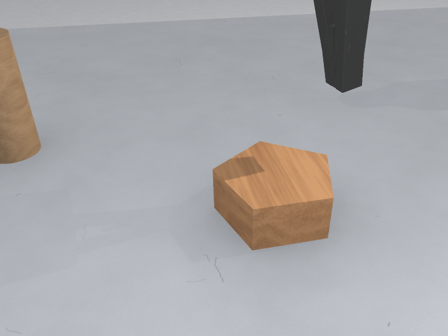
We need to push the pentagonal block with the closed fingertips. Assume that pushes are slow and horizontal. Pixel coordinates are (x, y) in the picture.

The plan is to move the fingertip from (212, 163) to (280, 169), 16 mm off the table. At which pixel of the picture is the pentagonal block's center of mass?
(275, 192)

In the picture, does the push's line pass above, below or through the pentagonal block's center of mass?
Above it

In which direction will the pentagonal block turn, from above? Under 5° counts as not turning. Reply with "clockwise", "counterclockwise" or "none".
clockwise
